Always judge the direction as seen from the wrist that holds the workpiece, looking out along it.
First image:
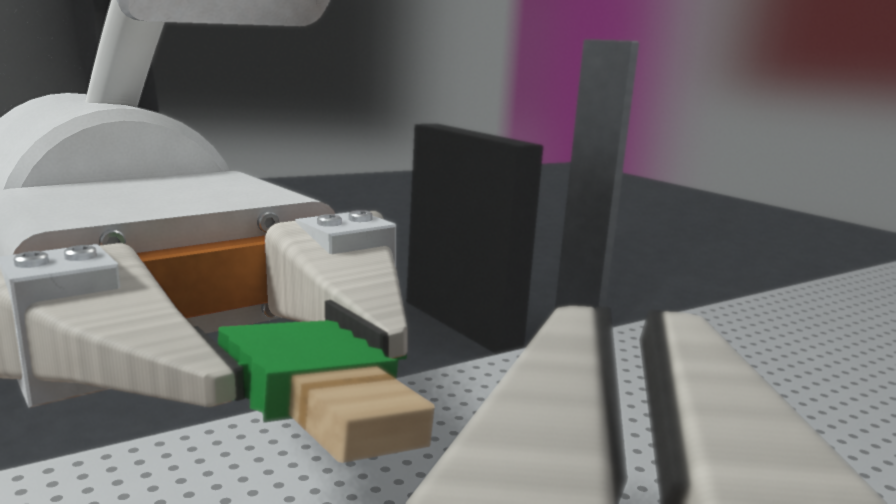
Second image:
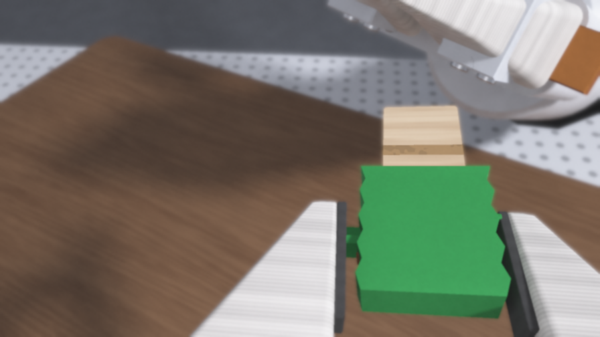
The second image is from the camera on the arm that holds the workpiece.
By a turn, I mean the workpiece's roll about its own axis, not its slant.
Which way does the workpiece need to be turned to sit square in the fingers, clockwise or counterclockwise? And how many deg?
clockwise, 8°
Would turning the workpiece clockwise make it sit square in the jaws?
yes
